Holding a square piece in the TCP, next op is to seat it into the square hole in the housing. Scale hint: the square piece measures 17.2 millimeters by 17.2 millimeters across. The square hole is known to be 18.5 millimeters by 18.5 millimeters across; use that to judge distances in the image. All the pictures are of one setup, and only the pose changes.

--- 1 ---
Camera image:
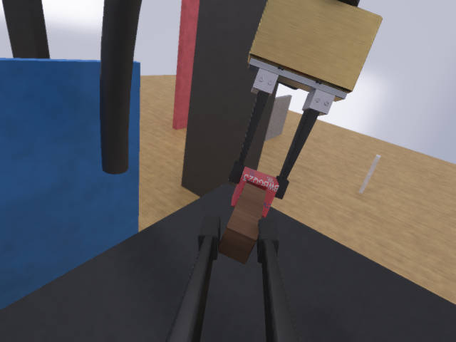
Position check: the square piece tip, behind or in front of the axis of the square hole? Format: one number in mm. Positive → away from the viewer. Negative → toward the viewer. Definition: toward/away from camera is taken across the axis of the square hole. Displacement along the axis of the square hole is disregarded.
-6.4
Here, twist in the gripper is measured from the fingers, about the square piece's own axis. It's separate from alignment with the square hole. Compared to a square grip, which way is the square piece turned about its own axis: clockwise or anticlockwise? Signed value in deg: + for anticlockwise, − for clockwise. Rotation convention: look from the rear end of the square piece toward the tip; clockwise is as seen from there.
-18.9
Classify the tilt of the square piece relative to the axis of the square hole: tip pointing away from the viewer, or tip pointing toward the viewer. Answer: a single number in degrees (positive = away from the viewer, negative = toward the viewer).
0.0
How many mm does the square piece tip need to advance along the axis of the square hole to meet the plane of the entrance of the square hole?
Unclear from this far: roughly 16 to 41 mm. A closer look would settle it.

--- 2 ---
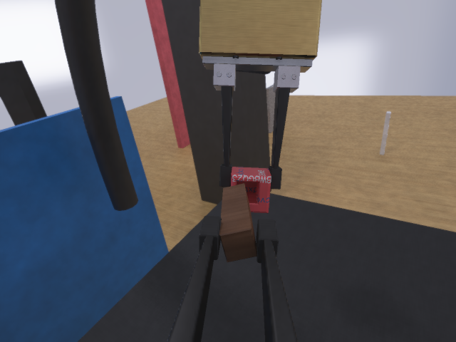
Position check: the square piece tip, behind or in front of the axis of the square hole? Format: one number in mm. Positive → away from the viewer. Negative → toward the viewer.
-0.6
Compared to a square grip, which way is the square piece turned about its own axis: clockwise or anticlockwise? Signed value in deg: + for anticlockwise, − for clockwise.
15.7
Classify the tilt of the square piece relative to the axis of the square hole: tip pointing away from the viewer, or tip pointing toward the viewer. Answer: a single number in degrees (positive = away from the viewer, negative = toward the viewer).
-0.5
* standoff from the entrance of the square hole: 7.7 mm

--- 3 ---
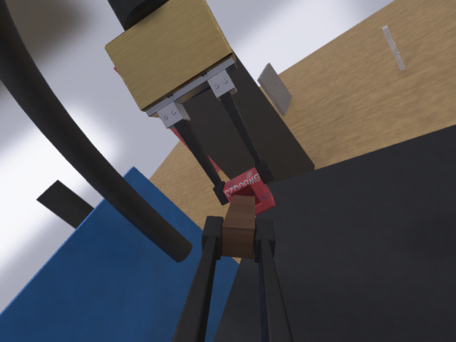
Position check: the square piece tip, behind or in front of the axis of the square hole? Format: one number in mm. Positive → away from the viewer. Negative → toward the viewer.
0.8
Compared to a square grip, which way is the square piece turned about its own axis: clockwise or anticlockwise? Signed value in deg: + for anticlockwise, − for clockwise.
-0.2
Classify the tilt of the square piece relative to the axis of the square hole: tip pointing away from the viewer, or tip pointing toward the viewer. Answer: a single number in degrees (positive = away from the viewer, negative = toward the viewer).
7.8
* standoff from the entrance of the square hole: 12.8 mm

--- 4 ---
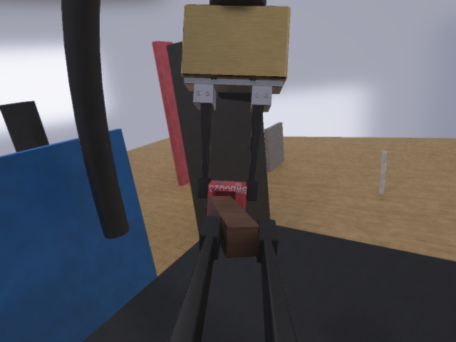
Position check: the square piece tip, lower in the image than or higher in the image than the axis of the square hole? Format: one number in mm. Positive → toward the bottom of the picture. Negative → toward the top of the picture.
-0.2
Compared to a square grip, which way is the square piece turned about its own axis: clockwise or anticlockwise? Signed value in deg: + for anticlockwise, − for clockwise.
0.0
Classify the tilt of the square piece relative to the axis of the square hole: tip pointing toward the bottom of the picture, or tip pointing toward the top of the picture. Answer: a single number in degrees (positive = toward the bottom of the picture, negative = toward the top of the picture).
-0.6
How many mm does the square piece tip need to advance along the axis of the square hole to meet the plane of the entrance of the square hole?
Unclear when looking along the axis: roughly 8 to 32 mm. A look from the side would help.

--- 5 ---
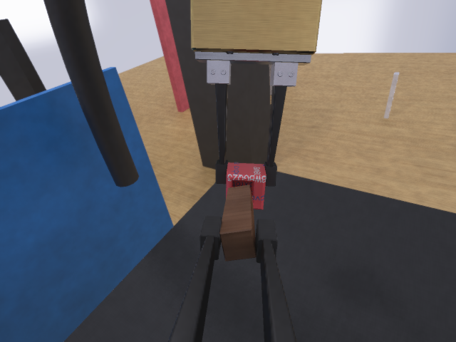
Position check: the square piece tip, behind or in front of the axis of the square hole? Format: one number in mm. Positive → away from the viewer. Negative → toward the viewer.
-1.8
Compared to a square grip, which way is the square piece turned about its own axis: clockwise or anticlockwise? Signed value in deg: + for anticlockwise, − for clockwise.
12.3
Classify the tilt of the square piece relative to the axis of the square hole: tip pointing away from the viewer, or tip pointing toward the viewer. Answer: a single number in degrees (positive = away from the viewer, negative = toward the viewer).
8.5
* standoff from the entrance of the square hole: 11.5 mm

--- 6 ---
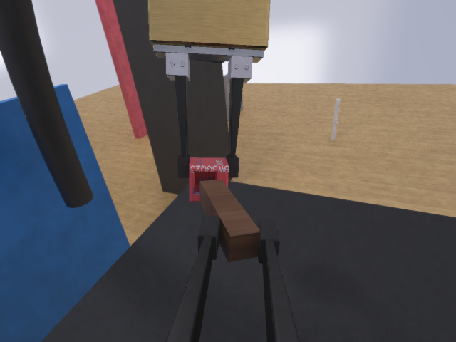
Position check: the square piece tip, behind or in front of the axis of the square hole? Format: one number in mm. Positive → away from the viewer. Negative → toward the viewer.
0.6
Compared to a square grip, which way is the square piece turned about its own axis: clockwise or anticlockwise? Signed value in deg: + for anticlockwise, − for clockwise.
-1.0
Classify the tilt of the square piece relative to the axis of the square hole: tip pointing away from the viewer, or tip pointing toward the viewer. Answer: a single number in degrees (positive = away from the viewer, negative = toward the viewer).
-4.0
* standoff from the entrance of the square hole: 15.3 mm

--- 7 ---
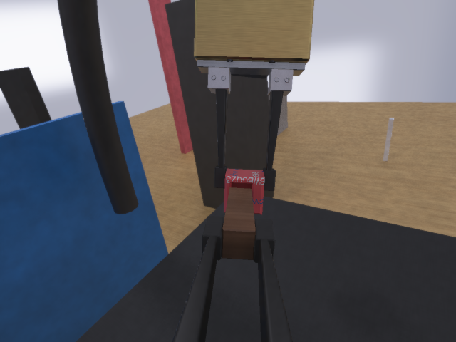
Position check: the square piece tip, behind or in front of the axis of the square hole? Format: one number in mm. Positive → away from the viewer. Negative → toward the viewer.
0.4
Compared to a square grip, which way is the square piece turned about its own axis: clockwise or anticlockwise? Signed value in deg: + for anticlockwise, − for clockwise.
0.0
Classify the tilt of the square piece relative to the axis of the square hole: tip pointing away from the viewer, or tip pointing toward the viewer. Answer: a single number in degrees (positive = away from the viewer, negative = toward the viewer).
0.5
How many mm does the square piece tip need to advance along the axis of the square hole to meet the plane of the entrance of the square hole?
Unclear from this far: roughly 4 to 27 mm. A closer look would settle it.

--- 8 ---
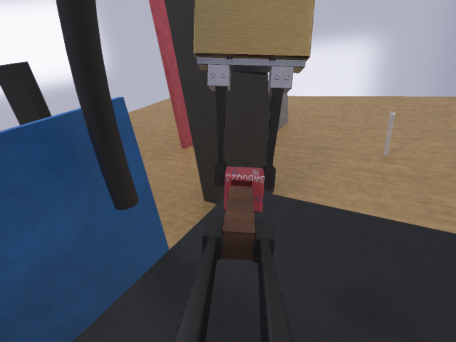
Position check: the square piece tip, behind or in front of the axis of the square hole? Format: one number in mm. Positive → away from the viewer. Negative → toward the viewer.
0.0
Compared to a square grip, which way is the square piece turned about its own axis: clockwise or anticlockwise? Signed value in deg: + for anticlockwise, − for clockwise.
0.0
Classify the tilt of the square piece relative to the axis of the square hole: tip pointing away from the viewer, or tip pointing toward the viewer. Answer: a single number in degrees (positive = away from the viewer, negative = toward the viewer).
0.0
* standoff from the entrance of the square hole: 9.6 mm
